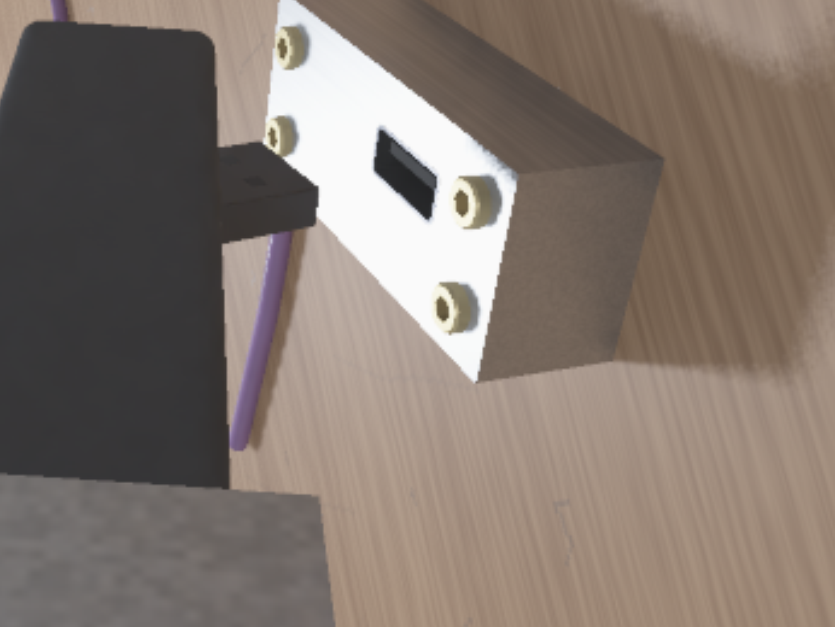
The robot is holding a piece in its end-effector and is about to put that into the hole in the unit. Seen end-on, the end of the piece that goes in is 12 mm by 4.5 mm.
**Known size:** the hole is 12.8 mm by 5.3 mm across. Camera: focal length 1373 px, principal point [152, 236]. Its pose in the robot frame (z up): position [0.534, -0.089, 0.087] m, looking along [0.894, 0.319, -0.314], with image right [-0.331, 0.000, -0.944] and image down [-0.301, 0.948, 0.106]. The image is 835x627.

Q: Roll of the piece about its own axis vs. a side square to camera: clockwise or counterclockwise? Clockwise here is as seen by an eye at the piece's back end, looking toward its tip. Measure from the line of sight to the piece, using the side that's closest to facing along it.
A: Clockwise
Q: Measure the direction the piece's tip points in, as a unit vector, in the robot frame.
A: [0.12, -0.03, -0.99]
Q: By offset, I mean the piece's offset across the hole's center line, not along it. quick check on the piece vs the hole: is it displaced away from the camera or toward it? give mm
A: away from the camera, 2 mm
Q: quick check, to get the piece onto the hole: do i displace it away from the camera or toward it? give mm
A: toward the camera, 2 mm
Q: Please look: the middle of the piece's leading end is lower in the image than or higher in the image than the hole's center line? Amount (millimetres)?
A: 0 mm
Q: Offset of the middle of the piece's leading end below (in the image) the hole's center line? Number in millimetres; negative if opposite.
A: 0
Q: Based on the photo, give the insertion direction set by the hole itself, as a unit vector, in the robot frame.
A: [0.00, 0.00, -1.00]
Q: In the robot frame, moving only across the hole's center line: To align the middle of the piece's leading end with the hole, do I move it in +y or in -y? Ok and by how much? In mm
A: 0 mm
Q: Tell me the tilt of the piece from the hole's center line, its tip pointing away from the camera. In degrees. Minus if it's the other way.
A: 6
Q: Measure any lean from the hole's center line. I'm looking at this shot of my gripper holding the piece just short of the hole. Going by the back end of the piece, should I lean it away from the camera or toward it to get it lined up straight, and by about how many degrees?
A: Away from the camera, 6°
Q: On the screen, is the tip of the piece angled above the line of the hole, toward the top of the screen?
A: Yes
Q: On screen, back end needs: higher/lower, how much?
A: Higher, 4°
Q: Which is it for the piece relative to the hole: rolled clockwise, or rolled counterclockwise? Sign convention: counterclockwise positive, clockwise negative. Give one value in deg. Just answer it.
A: 0
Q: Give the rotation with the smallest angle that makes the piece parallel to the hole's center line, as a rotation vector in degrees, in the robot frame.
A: [2, 7, 0]
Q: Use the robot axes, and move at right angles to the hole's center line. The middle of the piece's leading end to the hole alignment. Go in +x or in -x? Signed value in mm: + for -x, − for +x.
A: 2
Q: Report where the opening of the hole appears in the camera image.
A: [404, 173]
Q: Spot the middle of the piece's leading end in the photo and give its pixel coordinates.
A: [288, 182]
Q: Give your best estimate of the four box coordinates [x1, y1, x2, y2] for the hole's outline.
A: [373, 126, 438, 223]
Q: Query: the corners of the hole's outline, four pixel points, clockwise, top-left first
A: [379, 126], [438, 176], [430, 223], [373, 170]
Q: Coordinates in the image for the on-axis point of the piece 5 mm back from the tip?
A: [246, 189]
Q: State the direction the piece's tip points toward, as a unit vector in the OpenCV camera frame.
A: [0.90, -0.17, 0.41]
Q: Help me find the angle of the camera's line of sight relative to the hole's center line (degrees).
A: 61°
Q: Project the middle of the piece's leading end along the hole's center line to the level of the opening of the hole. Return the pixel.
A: [395, 171]
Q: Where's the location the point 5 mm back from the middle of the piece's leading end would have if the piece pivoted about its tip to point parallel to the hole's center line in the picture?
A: [243, 186]
